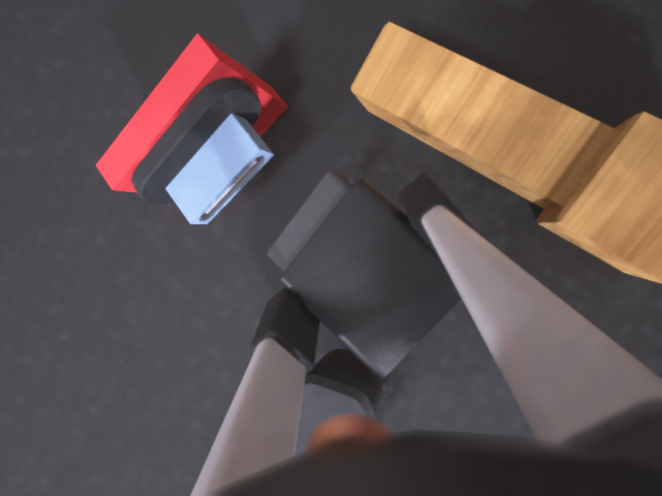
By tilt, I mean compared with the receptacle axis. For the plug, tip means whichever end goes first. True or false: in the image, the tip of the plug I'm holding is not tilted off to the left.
False

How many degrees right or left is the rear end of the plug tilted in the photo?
9.3° right.

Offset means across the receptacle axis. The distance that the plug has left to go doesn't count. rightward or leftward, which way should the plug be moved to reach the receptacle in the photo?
leftward

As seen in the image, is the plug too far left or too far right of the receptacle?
Too far right

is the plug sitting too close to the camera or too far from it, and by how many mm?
too close to the camera, 14 mm

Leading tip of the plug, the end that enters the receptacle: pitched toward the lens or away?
Away
